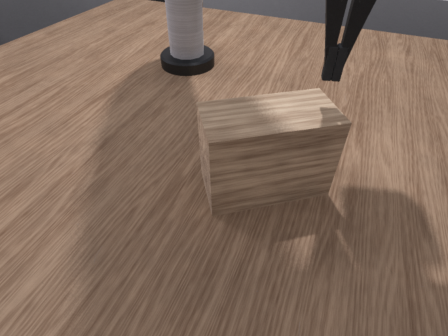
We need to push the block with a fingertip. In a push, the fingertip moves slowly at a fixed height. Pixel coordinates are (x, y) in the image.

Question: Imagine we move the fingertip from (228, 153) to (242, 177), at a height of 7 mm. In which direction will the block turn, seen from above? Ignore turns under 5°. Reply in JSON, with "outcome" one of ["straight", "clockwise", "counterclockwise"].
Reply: {"outcome": "counterclockwise"}
